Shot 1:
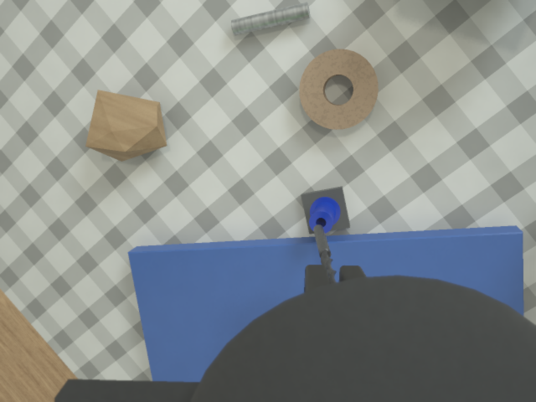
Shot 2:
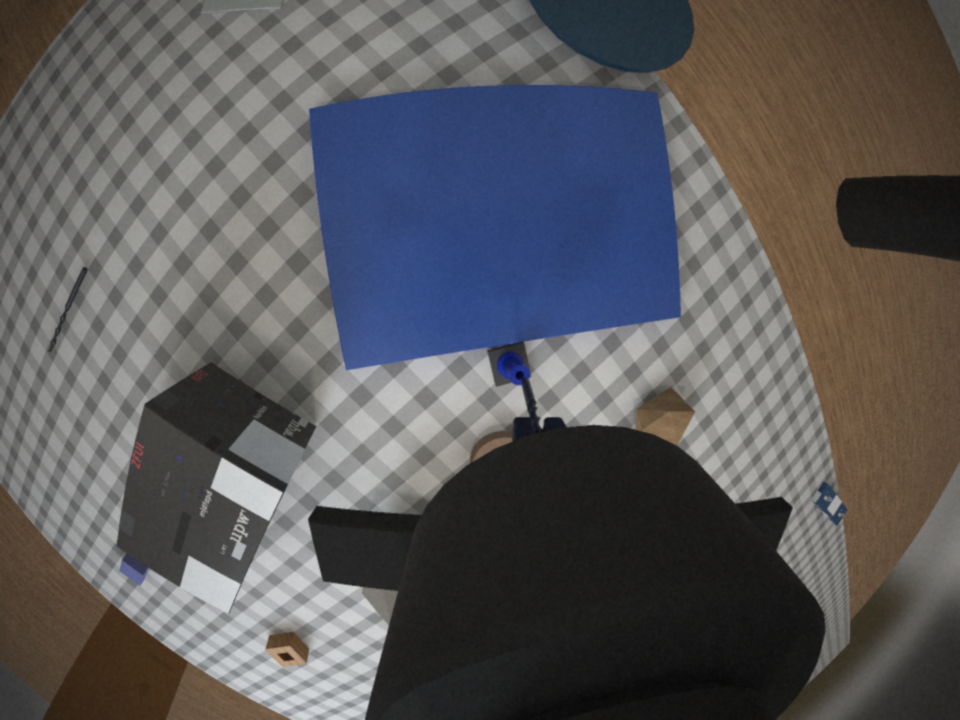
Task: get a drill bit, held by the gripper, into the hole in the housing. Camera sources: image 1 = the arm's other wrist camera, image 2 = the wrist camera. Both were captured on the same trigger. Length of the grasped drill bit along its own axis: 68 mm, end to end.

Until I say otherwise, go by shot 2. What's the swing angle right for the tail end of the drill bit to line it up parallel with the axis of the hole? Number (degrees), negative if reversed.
10.8
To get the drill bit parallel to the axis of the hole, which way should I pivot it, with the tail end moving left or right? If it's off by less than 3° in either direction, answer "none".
right
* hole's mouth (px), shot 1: [320, 222]
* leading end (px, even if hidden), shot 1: [318, 229]
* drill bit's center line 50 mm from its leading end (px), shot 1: [331, 276]
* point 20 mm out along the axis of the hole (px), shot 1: [315, 236]
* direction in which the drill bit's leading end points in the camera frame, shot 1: [0.03, -0.24, 0.97]
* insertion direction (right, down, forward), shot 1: [0.21, -0.23, 0.95]
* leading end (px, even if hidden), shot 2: [525, 381]
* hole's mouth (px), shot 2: [519, 375]
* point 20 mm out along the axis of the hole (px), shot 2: [531, 387]
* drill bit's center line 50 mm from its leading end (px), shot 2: [536, 422]
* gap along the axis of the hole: 10 mm
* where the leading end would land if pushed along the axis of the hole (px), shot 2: [519, 375]
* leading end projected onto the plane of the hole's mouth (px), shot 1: [320, 222]
